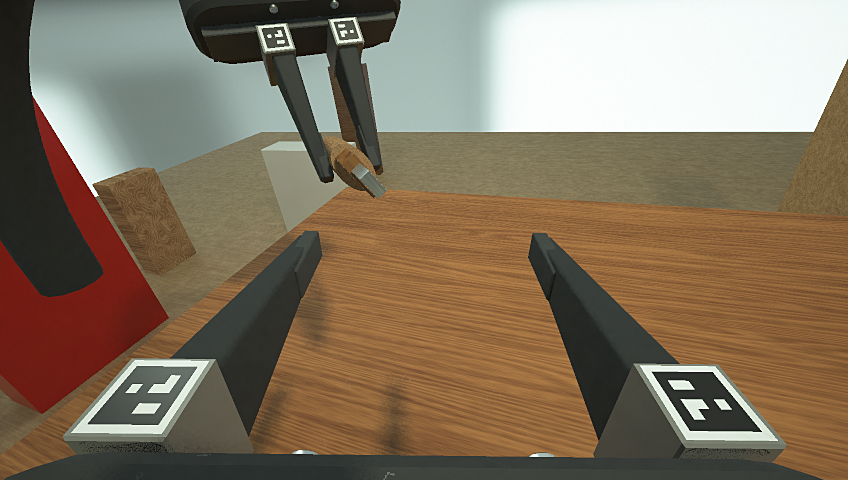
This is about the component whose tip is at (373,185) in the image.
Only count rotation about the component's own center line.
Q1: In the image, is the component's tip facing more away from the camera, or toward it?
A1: toward
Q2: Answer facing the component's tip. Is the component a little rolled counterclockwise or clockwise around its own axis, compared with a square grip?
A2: counterclockwise
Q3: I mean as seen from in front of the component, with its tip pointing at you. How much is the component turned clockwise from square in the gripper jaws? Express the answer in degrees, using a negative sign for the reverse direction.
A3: -30.7
